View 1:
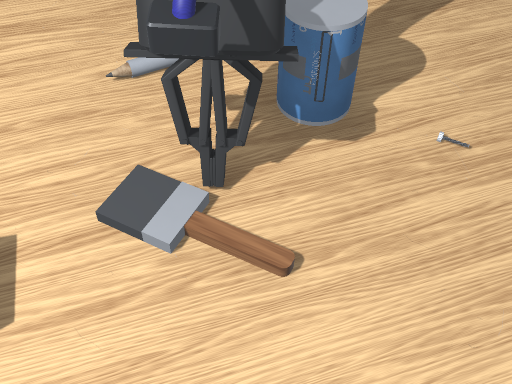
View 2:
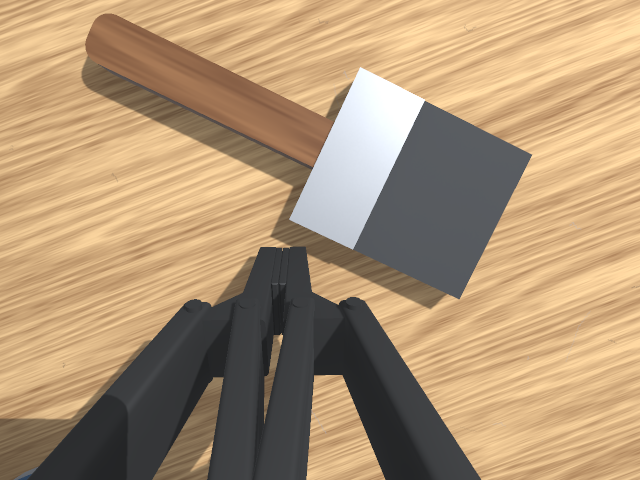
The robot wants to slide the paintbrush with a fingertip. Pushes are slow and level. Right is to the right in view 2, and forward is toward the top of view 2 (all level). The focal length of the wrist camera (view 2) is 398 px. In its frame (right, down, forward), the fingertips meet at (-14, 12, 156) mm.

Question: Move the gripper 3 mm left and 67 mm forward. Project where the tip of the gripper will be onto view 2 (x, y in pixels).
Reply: (275, 94)

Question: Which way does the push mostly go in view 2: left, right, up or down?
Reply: up

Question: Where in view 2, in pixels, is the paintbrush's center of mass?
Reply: (343, 157)

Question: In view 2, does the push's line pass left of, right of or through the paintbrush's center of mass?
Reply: Left of it

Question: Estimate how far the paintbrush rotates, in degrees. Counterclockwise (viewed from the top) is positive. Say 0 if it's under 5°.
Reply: -34

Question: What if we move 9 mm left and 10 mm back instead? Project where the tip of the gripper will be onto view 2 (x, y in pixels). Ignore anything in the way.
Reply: (262, 297)
